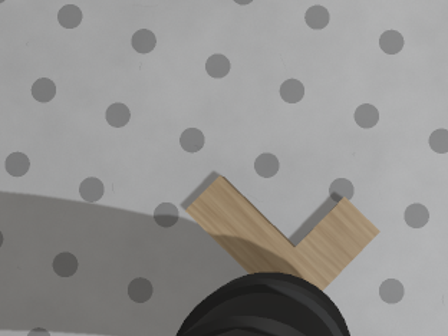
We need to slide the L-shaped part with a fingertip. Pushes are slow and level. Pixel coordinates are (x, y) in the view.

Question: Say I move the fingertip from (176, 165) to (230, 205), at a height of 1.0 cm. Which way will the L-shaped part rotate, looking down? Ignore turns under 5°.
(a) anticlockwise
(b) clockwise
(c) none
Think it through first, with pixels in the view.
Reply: In the view, it goes mostly right.
The center of mass is at (283, 243).
The push's line passes through the center of mass.
Pushing right, through the center of mass, slides it with almost no turn.
Answer: c
